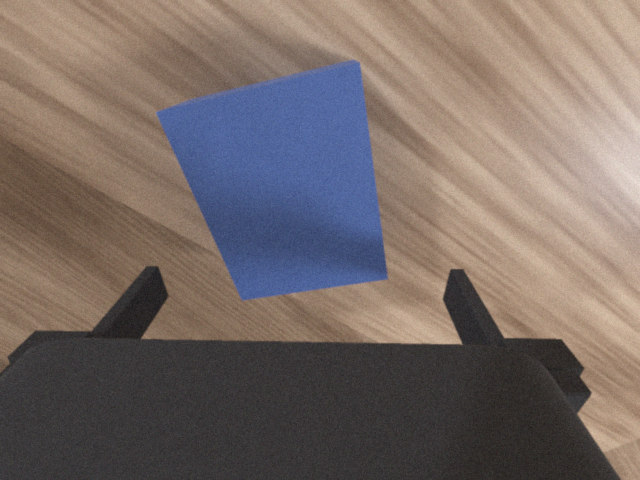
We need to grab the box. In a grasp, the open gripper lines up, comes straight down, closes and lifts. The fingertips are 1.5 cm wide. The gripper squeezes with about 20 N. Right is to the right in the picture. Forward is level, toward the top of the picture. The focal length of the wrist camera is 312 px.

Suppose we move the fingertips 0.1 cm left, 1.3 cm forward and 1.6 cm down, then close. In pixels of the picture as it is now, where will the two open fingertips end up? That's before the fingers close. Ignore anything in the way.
(169, 229) and (436, 230)

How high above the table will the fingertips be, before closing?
2.1 cm

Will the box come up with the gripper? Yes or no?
Yes

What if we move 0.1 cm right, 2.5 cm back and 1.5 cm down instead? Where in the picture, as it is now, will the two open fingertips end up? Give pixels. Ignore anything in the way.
(194, 304) and (425, 307)

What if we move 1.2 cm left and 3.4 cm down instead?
(172, 235) and (396, 236)

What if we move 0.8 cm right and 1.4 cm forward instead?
(176, 250) and (479, 252)

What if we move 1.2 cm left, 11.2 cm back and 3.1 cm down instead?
(212, 385) and (374, 389)

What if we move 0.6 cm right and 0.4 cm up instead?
(173, 290) and (466, 293)

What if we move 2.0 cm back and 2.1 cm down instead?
(196, 287) and (421, 289)
